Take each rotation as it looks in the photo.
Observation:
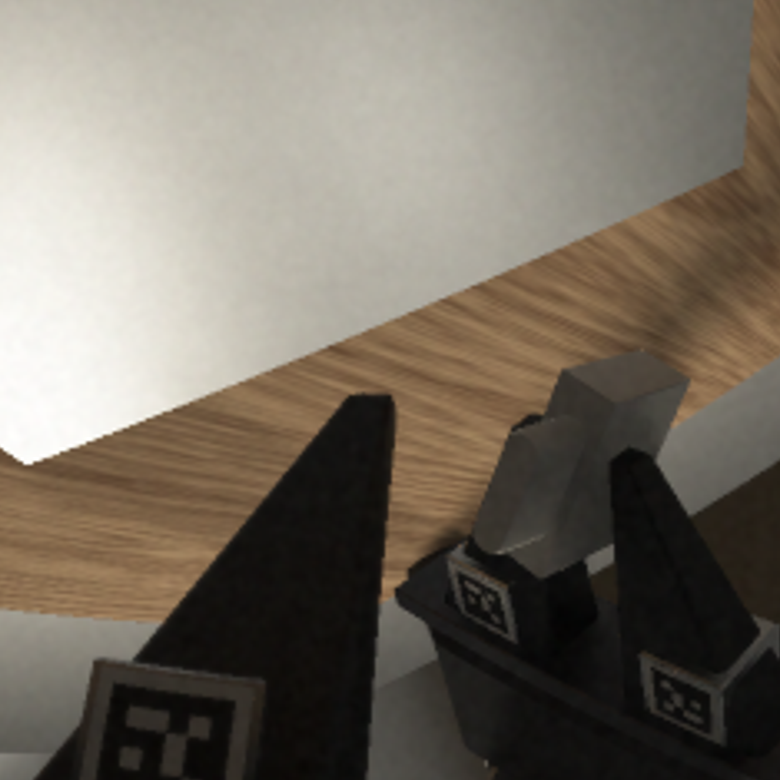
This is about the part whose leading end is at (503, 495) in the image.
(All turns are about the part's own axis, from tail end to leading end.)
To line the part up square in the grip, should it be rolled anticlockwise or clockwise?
Anticlockwise
